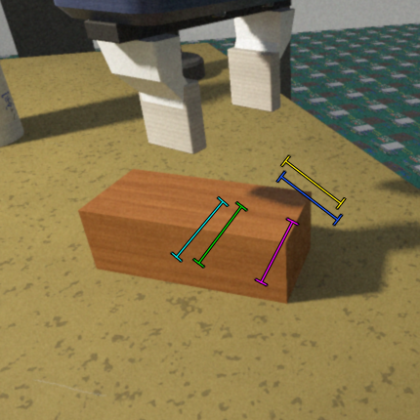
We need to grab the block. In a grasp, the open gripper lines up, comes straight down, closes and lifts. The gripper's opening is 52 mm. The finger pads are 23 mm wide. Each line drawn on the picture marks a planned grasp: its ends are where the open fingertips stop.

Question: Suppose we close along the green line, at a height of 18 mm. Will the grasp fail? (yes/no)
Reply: no
